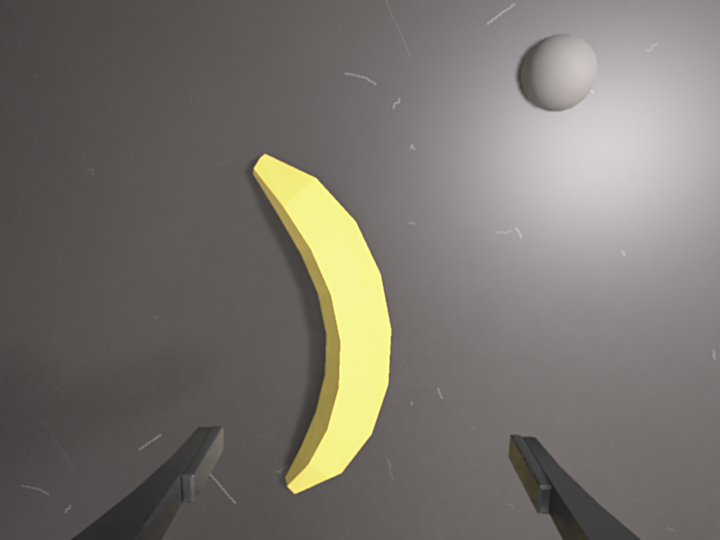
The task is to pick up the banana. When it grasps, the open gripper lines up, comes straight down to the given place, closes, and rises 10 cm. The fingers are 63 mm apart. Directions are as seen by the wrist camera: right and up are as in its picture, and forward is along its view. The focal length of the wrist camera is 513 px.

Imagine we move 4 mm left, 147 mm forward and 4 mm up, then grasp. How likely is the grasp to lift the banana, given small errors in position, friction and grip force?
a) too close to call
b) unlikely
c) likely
a

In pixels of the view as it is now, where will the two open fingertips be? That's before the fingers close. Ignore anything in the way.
(293, 334) and (417, 338)

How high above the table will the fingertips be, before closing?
25 mm

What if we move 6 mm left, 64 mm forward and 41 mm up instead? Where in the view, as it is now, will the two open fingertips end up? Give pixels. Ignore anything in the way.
(255, 259) and (437, 263)
